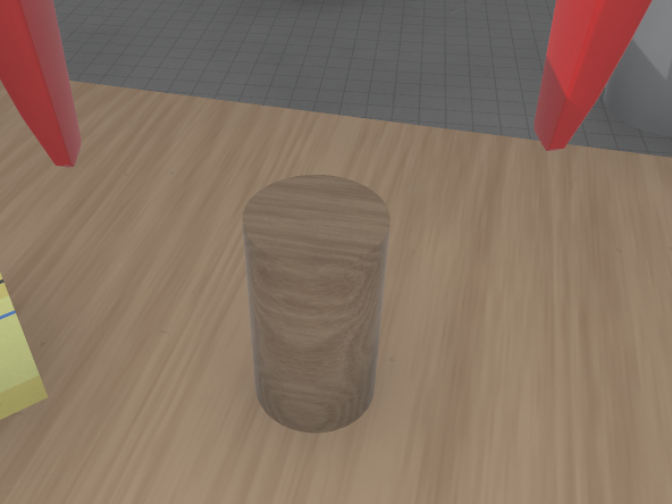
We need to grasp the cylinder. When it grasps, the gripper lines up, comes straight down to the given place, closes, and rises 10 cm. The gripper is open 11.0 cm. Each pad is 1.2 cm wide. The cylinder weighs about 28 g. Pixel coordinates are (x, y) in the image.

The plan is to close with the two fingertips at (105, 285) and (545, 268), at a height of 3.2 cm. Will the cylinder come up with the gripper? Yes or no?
Yes
